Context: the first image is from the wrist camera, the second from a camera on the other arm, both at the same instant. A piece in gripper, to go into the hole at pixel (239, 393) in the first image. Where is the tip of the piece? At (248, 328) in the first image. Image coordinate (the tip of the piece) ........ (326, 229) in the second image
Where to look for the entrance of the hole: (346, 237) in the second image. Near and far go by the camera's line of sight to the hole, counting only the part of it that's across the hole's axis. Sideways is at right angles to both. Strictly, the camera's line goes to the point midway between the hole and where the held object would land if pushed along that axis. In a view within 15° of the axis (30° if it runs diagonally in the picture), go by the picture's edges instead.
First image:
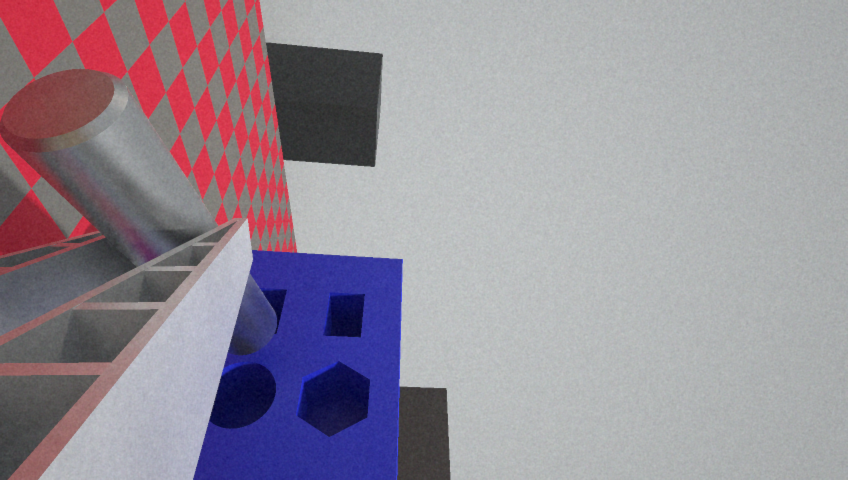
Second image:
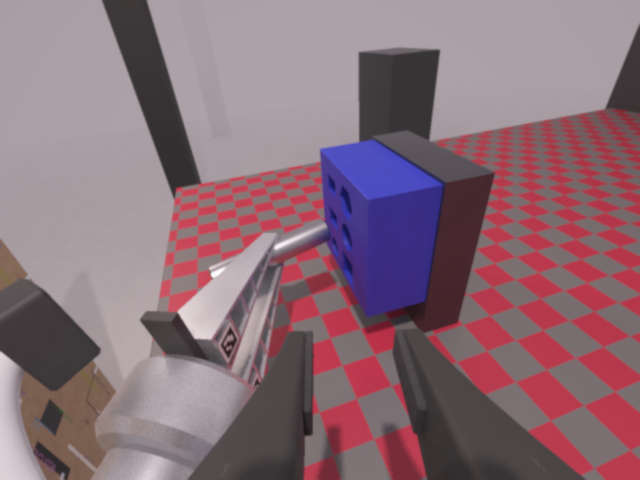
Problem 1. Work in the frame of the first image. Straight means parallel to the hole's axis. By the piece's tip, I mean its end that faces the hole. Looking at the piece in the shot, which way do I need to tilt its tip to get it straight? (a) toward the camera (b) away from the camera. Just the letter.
a
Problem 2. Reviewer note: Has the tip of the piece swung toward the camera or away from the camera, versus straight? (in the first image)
The tip has swung 6° away from the camera.
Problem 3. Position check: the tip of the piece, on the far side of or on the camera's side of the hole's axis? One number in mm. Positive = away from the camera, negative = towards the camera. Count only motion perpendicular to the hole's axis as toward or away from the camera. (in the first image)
16.6
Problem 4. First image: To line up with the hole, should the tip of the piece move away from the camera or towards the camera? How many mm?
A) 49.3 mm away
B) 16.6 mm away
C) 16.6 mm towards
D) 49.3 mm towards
C
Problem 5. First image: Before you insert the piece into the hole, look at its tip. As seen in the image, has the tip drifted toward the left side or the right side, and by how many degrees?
The right side, 11 degrees
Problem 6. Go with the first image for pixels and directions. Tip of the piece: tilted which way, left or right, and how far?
11° to the right
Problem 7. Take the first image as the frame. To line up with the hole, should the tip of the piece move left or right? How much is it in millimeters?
left, 9.8 mm
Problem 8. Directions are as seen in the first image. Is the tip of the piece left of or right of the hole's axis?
right
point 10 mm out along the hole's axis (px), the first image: (234, 380)
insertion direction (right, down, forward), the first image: [-0.10, 0.69, 0.72]
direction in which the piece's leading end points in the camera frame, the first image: [0.01, 0.55, 0.84]
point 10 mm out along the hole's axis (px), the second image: (335, 240)
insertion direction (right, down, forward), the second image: [0.96, -0.21, 0.19]
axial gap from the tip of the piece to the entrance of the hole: 12.3 mm
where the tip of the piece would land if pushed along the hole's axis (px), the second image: (339, 226)
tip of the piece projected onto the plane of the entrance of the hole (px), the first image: (253, 345)
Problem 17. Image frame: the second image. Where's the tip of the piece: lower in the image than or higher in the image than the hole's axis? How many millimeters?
higher, 11.3 mm
